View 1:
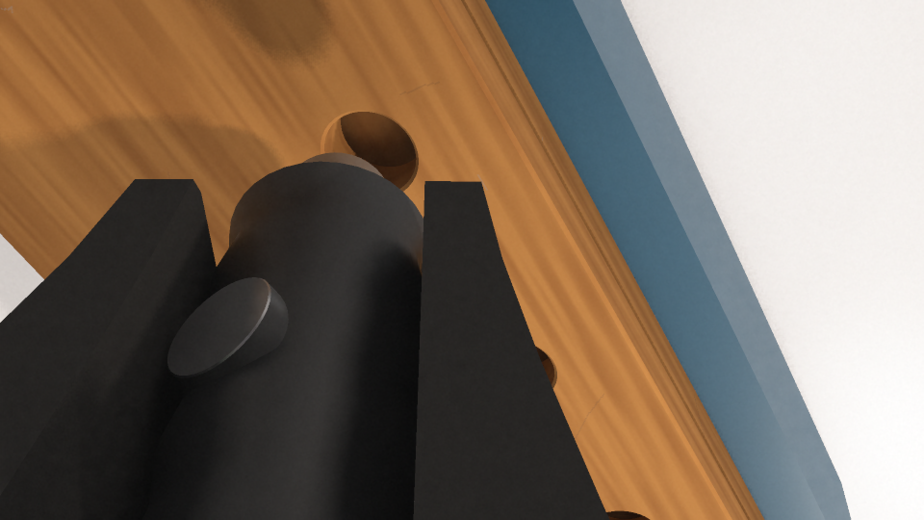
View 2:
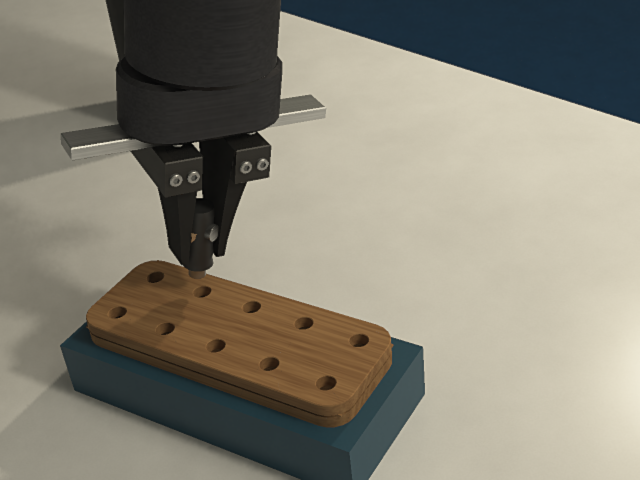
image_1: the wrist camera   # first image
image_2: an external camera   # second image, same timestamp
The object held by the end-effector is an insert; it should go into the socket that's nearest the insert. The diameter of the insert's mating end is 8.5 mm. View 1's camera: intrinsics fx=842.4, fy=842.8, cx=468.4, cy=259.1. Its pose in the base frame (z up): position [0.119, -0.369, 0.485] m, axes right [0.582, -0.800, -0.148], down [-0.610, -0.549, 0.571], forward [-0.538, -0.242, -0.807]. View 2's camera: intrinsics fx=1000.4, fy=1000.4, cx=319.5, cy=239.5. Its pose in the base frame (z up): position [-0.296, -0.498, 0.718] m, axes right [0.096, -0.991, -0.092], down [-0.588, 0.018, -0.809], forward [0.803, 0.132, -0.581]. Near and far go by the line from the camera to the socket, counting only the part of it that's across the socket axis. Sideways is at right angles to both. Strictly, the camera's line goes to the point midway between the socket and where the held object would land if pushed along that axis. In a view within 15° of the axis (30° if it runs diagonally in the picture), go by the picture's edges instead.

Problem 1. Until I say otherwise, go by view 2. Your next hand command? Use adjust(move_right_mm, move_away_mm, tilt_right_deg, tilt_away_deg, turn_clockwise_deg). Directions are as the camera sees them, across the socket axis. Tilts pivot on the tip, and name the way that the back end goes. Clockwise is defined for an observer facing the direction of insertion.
adjust(0.5, -1.6, -11, 0, 0)
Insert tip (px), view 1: (339, 194)
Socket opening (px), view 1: (369, 156)
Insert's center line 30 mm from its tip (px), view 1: (288, 502)
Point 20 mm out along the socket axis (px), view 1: (303, 283)
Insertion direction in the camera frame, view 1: [0.15, -0.57, 0.81]
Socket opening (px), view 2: (201, 291)
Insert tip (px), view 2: (197, 274)
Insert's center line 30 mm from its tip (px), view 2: (198, 222)
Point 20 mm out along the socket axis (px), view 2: (195, 259)
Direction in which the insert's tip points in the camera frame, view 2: [-0.09, 0.83, 0.55]
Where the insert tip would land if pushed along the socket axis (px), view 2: (200, 289)
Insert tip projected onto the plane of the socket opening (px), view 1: (367, 140)
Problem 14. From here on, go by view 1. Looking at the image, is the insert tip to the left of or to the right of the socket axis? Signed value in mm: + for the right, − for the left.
-0.8
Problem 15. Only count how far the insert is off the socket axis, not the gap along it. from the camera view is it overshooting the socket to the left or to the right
to the left
